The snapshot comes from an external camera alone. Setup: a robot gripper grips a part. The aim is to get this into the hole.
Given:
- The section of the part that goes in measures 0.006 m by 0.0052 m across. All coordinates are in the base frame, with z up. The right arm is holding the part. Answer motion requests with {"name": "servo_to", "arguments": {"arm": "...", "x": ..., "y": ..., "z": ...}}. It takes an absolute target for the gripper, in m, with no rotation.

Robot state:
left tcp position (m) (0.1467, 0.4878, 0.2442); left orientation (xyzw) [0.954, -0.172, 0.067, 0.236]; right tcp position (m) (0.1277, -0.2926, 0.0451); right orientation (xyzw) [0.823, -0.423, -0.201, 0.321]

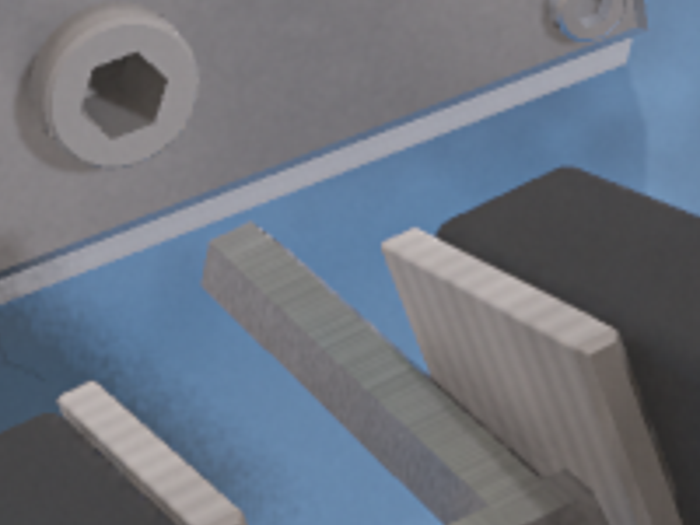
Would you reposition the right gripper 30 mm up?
{"name": "servo_to", "arguments": {"arm": "right", "x": 0.1277, "y": -0.2926, "z": 0.0751}}
